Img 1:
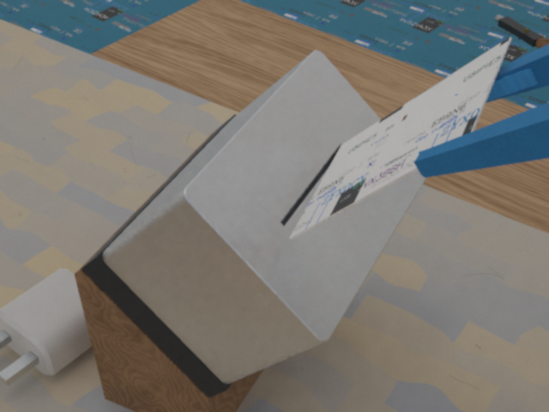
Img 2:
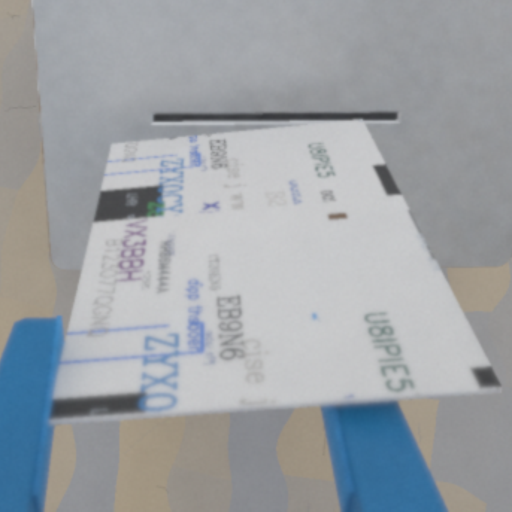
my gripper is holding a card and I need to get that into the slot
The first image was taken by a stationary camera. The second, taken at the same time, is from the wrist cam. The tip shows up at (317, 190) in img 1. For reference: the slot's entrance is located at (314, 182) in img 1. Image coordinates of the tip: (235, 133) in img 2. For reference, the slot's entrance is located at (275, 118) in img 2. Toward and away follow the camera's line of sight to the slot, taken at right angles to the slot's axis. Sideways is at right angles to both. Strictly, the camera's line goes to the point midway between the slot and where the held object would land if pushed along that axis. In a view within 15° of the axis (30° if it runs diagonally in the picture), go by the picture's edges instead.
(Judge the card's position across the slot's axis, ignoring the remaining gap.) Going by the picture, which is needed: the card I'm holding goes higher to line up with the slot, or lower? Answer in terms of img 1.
higher

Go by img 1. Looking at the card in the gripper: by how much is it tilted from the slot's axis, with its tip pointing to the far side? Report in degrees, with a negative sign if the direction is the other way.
2

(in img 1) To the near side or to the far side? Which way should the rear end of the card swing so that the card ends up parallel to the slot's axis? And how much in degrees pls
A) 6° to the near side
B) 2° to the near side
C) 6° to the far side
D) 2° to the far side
D

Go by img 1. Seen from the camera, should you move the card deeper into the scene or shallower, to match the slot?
Deeper

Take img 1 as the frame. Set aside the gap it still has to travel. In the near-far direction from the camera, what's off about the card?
It's too near the camera.

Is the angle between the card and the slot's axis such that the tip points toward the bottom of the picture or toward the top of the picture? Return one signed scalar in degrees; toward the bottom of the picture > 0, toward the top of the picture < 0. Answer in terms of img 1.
-1

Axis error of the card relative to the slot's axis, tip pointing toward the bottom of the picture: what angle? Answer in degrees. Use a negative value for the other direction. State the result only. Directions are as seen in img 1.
-1

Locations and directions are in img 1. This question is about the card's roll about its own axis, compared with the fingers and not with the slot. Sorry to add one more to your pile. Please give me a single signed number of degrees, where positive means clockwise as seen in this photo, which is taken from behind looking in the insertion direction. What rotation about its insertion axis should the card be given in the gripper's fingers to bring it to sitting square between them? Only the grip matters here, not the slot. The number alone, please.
7

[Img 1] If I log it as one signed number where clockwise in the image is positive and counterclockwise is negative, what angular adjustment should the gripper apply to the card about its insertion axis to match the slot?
7°

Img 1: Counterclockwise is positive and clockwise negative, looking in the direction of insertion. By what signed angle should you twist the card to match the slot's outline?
-7°
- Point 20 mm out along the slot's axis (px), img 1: (347, 161)
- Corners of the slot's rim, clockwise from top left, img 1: (340, 144), (343, 148), (285, 224), (282, 221)
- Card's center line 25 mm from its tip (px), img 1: (360, 164)
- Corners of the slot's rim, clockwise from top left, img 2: (155, 115), (396, 113), (395, 121), (155, 122)
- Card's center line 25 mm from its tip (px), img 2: (242, 183)
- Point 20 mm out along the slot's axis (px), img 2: (288, 152)
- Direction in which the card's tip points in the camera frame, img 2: [0.03, -0.40, 0.91]
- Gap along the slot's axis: 7 mm
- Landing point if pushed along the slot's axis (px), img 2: (232, 121)
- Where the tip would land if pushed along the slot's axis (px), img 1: (305, 197)
